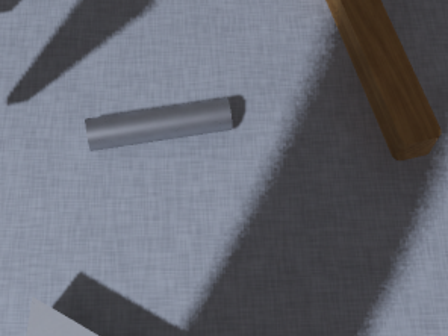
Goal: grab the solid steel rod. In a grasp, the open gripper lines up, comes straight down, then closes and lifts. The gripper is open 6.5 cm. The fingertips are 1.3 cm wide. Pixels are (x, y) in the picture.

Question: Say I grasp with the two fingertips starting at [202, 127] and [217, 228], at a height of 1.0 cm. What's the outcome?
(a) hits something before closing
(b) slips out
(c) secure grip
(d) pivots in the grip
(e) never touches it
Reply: a
